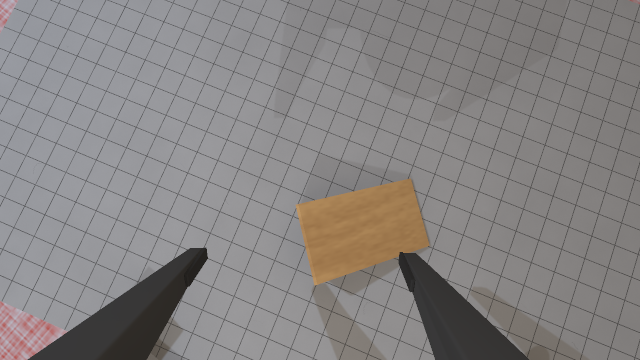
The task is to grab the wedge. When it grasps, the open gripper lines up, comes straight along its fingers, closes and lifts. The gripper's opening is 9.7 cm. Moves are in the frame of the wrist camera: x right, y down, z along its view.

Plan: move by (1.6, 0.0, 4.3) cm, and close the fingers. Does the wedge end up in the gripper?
No.

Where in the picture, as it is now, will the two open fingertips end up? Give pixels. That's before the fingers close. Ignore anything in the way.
(256, 236) and (405, 239)

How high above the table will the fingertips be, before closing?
4.5 cm

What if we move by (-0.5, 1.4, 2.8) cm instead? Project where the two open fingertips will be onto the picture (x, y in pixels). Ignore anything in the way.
(216, 263) and (377, 267)
